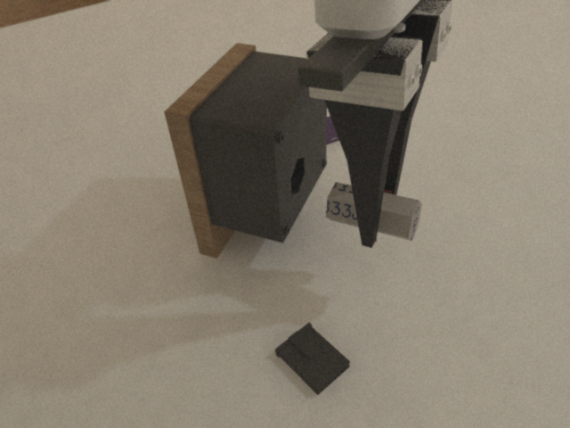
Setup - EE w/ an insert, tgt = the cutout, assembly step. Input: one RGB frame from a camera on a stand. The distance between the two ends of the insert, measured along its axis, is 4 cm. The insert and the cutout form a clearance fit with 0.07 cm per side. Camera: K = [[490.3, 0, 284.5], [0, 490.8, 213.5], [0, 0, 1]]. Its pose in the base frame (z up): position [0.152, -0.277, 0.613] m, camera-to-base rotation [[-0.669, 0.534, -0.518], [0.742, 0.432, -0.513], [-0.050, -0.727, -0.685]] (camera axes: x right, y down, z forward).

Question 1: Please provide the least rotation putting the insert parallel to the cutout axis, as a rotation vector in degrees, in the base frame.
[-4, -1, 5]
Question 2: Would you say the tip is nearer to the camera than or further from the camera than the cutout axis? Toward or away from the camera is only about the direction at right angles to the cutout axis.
nearer
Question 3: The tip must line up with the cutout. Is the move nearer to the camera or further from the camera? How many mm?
10.4 mm further
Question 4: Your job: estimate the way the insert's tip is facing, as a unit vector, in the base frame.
[0.25, -0.97, -0.08]
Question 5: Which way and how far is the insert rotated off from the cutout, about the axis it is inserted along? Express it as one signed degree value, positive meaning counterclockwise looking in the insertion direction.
-20.2°
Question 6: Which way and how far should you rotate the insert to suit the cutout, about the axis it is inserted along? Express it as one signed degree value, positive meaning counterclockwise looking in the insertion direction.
+20.2°
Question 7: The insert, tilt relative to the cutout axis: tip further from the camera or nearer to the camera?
further
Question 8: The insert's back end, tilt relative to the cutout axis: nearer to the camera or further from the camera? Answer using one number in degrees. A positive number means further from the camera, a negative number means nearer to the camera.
-6.9
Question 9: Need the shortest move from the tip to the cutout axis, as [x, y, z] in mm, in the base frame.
[-12.5, -4.5, -0.8]
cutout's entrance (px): (298, 176)
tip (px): (333, 201)
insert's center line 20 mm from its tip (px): (373, 210)
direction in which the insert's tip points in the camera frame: [-0.88, -0.23, 0.42]
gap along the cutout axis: 23.5 mm
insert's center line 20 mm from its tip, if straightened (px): (374, 210)
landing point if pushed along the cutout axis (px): (288, 191)
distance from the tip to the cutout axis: 13.3 mm
